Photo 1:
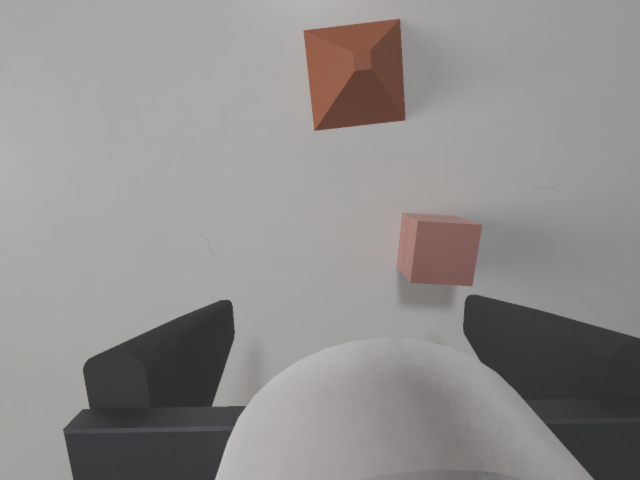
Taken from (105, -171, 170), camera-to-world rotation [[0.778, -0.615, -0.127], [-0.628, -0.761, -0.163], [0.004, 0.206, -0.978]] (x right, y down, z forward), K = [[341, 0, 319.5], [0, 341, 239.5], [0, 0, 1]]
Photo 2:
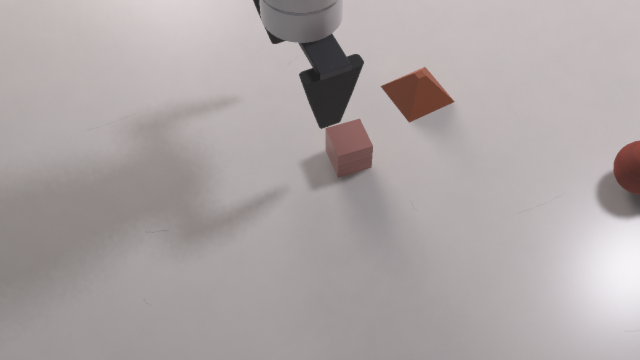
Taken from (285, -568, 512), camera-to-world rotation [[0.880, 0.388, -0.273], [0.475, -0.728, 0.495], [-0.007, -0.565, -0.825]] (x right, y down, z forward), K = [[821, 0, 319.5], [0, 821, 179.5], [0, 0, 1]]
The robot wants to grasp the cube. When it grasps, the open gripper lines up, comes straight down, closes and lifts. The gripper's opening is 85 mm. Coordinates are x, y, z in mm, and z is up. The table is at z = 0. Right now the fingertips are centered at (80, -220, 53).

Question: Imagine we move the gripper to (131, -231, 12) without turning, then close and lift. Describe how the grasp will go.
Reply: It's held firmly, and lifts cleanly.

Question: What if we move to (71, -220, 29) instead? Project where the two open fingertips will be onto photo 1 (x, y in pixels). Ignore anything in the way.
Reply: (231, 307) and (423, 303)

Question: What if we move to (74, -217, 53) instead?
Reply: (217, 323) and (445, 319)

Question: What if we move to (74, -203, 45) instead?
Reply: (199, 289) and (418, 284)

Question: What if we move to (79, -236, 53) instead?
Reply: (260, 352) and (485, 348)

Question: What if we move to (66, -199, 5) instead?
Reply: (208, 263) and (378, 260)

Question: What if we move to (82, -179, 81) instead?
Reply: (113, 251) and (427, 245)
